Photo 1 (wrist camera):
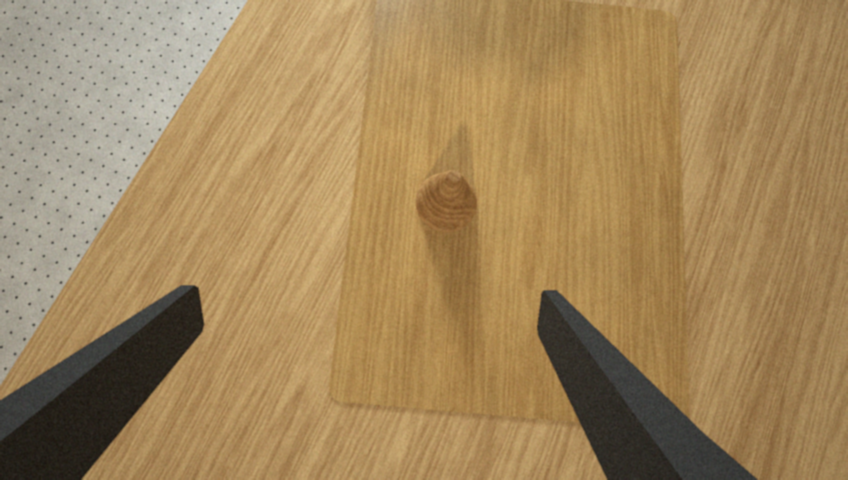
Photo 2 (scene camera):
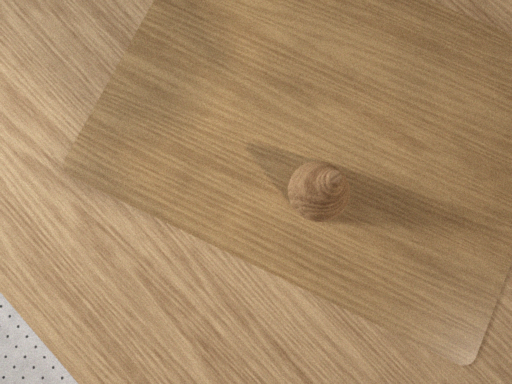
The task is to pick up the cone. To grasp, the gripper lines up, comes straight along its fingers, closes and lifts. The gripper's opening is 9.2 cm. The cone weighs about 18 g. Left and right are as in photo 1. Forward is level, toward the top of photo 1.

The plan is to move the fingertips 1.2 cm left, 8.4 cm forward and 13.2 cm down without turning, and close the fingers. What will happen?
A finger hits the cone on the way in.

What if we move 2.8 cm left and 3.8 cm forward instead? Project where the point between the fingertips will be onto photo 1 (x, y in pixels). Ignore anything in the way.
(277, 175)

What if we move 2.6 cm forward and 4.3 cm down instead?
(383, 243)
